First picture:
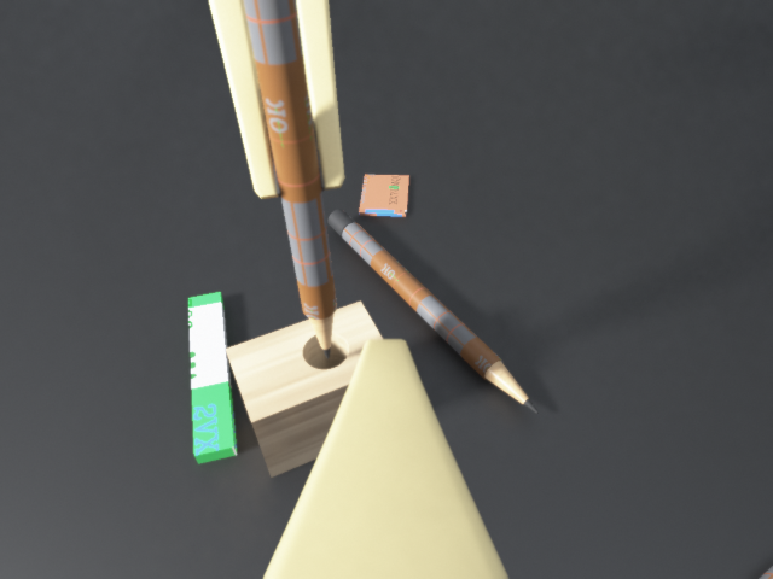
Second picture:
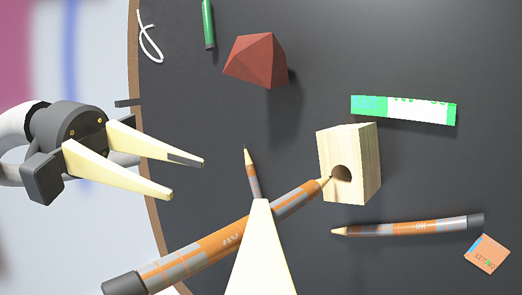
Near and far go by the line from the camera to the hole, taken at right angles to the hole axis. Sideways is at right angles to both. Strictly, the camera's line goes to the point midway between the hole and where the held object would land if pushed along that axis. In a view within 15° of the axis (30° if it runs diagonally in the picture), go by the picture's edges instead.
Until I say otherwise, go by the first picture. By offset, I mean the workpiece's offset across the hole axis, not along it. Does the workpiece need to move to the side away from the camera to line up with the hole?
Yes
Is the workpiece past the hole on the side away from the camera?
No
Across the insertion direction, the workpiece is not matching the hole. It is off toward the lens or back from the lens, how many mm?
Toward the lens, 5 mm.
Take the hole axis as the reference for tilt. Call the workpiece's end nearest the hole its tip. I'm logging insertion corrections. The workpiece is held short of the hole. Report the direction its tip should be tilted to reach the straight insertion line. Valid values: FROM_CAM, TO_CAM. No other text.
FROM_CAM
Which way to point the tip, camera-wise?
Away from the camera.
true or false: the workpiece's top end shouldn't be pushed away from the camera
true
